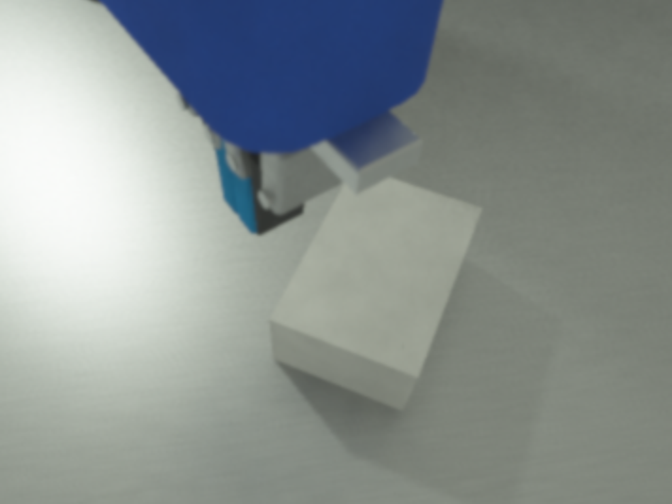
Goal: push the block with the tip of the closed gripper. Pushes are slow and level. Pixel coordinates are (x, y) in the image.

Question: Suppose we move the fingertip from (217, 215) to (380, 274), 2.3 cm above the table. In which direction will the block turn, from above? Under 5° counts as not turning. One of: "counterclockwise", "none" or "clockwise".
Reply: none
